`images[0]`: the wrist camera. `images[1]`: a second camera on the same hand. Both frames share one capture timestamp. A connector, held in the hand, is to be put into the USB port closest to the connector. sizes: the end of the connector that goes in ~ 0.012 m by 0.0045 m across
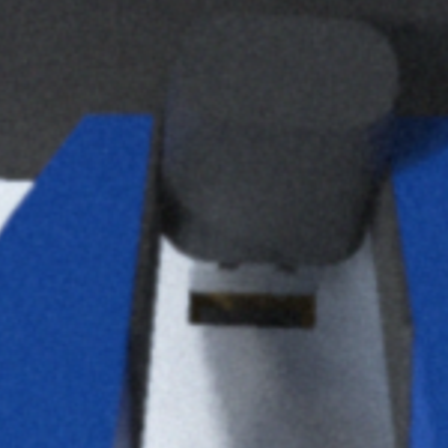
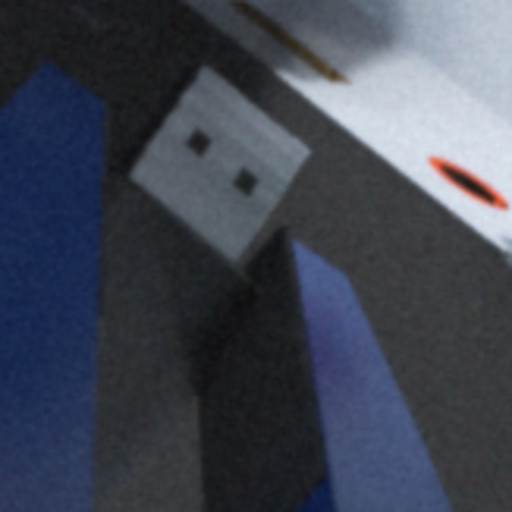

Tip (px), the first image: (253, 270)
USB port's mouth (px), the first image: (251, 303)
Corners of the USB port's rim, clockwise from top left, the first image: (188, 277), (315, 282), (315, 329), (186, 325)
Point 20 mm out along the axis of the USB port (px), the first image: (258, 197)
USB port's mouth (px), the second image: (289, 42)
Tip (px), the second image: (249, 107)
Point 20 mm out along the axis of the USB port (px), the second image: (163, 240)
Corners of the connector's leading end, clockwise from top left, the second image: (187, 64), (206, 62), (311, 150), (289, 150)
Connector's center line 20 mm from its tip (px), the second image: (115, 306)
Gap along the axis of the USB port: 6.7 mm
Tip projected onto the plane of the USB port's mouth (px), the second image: (290, 42)
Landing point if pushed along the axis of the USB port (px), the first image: (251, 303)
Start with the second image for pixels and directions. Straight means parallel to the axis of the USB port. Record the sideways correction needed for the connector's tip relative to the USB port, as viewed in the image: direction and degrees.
Left, 1.6°
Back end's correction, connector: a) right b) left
a
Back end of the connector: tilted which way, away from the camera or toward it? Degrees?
Toward the camera, 3.3°
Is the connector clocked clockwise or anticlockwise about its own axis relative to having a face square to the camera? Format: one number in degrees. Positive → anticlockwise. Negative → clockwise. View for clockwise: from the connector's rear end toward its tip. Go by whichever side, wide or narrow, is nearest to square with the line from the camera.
-18.3
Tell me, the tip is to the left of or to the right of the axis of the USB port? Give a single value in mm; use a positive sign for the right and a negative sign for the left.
+0.1
